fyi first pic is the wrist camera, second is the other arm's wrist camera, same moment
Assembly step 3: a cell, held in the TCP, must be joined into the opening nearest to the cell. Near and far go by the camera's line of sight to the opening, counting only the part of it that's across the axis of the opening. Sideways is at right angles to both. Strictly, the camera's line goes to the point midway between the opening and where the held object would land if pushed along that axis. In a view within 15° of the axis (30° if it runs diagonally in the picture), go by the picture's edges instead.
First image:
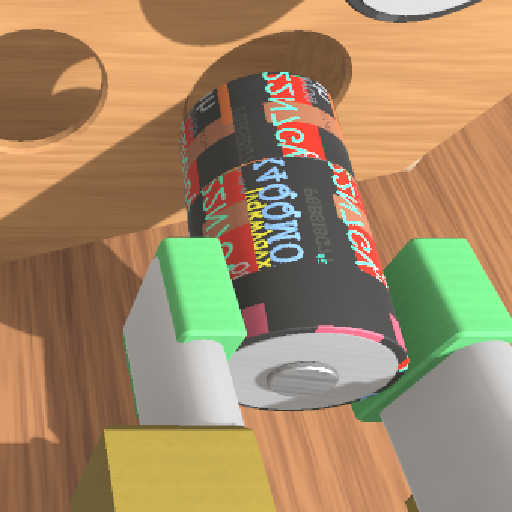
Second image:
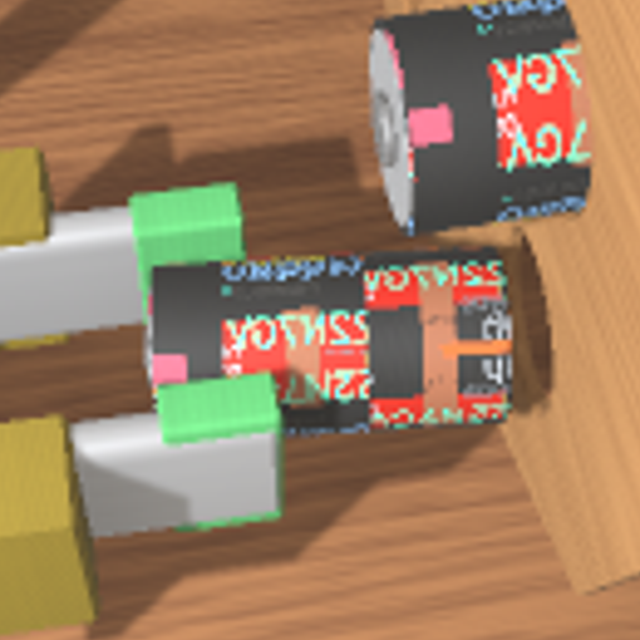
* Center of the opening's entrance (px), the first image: (264, 98)
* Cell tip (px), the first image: (253, 129)
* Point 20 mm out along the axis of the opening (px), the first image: (296, 181)
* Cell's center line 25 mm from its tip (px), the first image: (274, 236)
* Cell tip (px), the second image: (499, 334)
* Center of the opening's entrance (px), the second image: (525, 319)
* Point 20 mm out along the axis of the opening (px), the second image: (388, 340)
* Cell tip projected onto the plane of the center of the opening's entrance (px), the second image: (521, 330)
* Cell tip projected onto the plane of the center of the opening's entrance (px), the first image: (249, 116)
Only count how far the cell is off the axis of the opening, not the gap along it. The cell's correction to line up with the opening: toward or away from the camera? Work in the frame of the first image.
Toward
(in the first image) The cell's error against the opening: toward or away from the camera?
Away
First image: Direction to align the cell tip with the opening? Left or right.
Right
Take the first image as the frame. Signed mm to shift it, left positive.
-3 mm
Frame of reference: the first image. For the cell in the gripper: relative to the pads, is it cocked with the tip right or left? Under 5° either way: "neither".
Right
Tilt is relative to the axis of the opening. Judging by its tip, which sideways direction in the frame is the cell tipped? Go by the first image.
Right
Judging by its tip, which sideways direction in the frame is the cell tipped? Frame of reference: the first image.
Right
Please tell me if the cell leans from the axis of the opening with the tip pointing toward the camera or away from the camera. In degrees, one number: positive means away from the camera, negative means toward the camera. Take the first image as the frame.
+4
